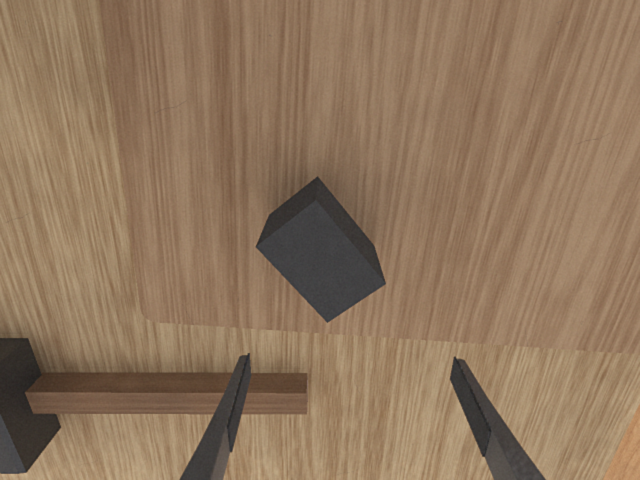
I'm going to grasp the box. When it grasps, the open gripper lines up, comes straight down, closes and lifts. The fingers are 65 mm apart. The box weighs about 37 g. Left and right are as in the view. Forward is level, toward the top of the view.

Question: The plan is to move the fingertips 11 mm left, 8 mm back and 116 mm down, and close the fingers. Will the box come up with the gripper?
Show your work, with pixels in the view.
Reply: Open fingertips: (268, 244) and (373, 246)
Their height above the table: 30 mm
Way in: clear.
The fingers overlap it by 25 mm from their tips.
Width at the pads: 61 mm
Once gripped, the pads press on it about 20° from head-on.
Weight: about 37 g
Center of mass: (322, 246), 2 mm horizontally from the middle of where it's gripped
The pads can hold that.
Answer: Yes.
